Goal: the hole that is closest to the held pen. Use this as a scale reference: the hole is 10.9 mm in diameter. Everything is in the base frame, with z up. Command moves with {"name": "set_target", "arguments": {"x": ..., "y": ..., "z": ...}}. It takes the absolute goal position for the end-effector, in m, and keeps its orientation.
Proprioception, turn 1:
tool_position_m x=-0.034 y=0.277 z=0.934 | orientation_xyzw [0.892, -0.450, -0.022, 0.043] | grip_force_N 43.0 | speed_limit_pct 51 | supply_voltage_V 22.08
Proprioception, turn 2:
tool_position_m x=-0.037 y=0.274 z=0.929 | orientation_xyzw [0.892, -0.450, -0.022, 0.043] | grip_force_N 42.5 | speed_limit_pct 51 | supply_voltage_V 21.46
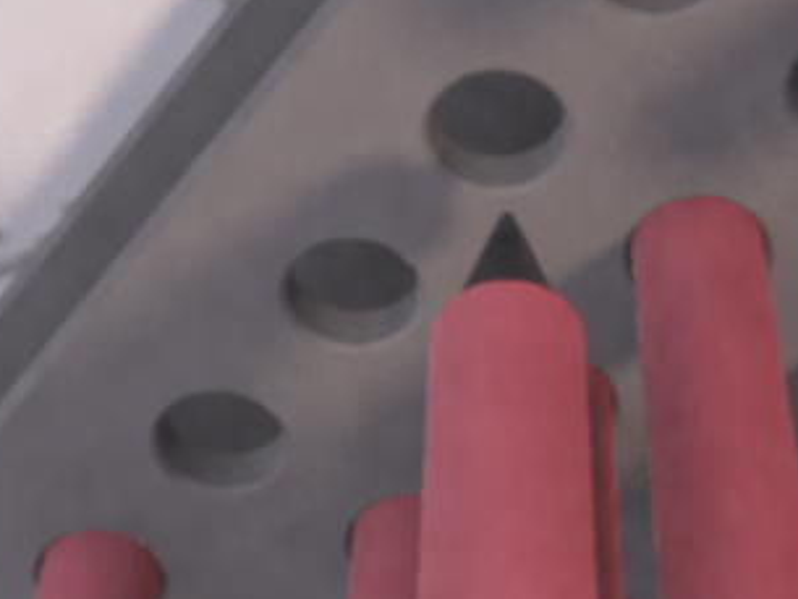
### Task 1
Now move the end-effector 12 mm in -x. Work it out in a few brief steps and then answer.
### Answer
Now at x=-0.037 y=0.274 z=0.929
Move by x=-0.012 y=0.000 z=0.000
x: -0.037 - 0.012 = -0.049
y: 0.274 + 0.000 = 0.274
z: 0.929 + 0.000 = 0.929
Answer: {"name": "set_target", "arguments": {"x": -0.049, "y": 0.274, "z": 0.929}}

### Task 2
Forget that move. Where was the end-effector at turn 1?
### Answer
x=-0.034 y=0.277 z=0.934
